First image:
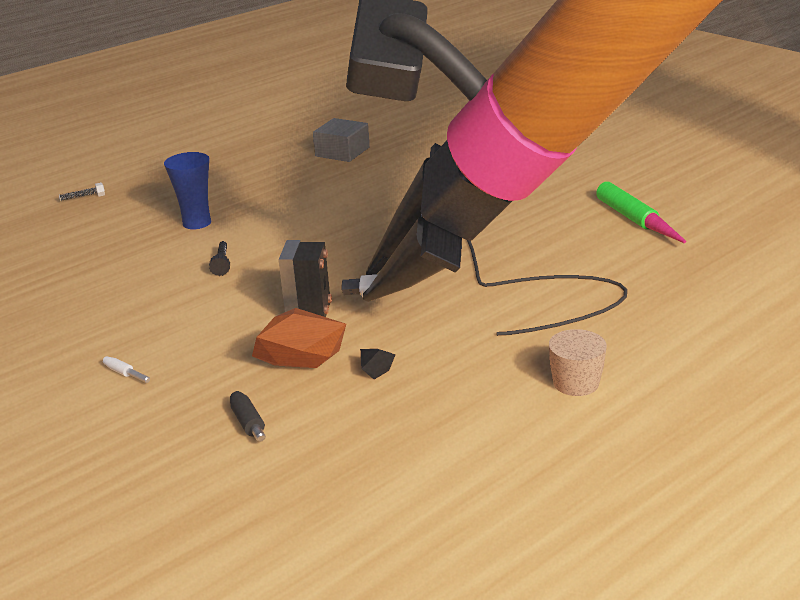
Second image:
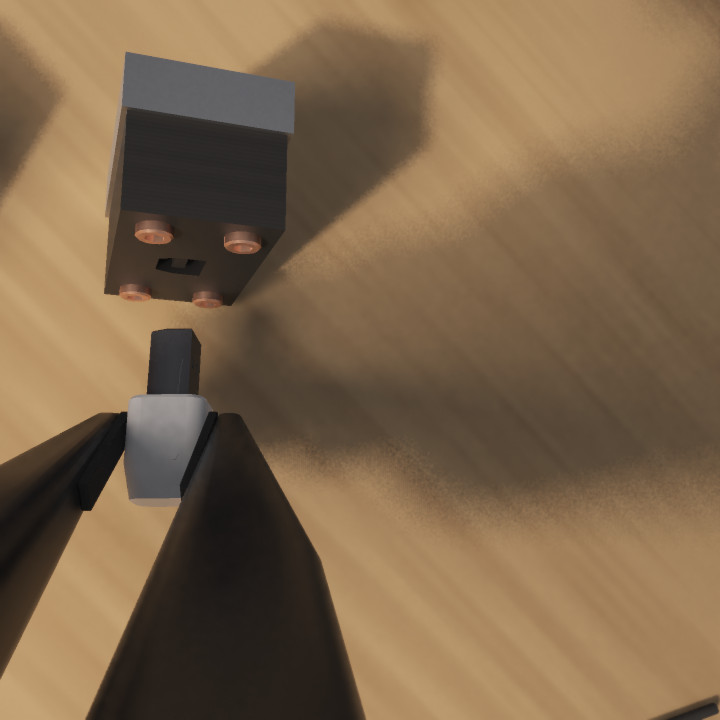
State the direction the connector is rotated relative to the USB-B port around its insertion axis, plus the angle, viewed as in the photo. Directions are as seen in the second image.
counterclockwise, 20°
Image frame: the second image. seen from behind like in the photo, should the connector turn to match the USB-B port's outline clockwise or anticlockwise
clockwise
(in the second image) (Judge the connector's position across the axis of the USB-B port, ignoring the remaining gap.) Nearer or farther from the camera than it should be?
farther
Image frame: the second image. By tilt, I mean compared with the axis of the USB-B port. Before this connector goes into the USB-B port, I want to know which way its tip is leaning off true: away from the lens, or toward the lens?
Away from the lens
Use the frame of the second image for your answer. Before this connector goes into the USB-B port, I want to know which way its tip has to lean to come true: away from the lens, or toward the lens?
Toward the lens
